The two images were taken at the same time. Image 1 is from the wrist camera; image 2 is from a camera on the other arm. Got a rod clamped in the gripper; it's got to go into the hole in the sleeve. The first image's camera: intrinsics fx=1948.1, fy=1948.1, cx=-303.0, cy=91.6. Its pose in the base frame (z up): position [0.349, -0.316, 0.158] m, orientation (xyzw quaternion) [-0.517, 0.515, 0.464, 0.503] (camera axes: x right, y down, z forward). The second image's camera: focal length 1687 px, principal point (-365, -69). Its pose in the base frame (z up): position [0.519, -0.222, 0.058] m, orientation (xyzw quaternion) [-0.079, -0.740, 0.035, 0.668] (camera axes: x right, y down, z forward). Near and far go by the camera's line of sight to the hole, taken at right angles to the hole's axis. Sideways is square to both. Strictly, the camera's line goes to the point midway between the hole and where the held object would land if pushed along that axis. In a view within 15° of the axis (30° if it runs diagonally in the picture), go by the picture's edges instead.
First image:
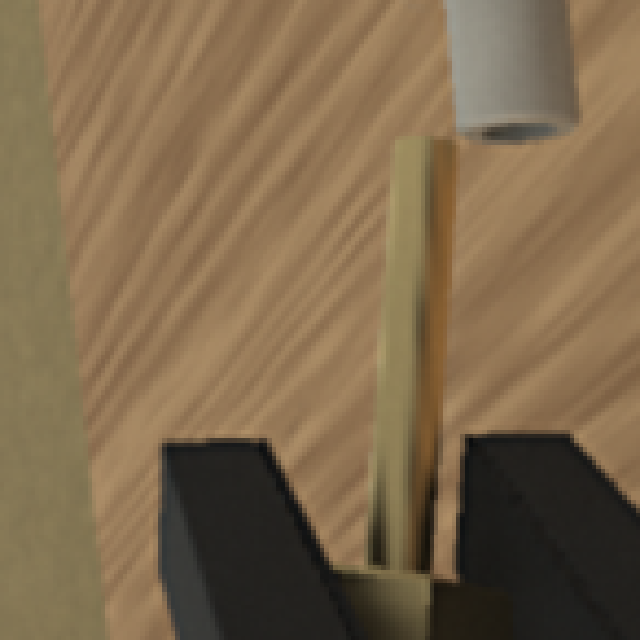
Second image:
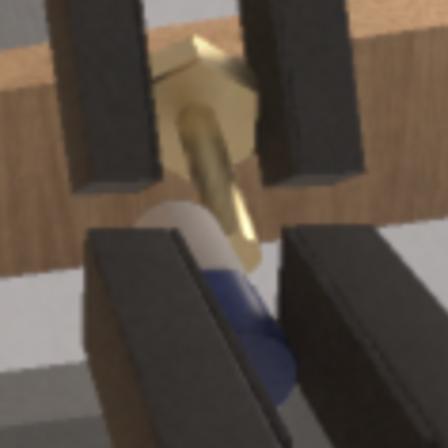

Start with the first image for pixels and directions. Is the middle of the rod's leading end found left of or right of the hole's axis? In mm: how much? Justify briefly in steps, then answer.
Tip at (426, 144), hole at (518, 131)
Gap along the axis ≈ 0.5 mm
Pushed straight in, it lands at (425, 138)
Its miss has a component of 93.2 px left
Scale that way ≈ 14.31 px/mm
Offset = 93.2 / 14.31 = 6.5 mm
Answer: Left, 6.5 mm

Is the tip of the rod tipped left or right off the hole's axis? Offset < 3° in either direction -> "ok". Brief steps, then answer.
Tip at (426, 144)
30 mm back along its center line: (399, 546)
If it were straight, that would be at (460, 551)
The difference has a component of 60.2 px left
At about 14.87 px/mm, that's 60.2 / 14.87 = 4.0 mm
Its rear end leans asin(4.0 / 30) = 8° that way, so its tip points right
Answer: Right
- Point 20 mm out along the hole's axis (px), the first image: (545, 401)
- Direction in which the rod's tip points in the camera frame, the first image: [0.16, -0.95, 0.26]
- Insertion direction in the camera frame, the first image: [0.02, -0.96, 0.27]
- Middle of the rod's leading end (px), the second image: (236, 255)
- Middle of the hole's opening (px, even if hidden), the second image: (174, 238)
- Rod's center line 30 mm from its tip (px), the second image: (198, 129)
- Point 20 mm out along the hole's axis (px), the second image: (127, 150)
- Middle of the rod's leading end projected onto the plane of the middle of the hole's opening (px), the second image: (237, 258)
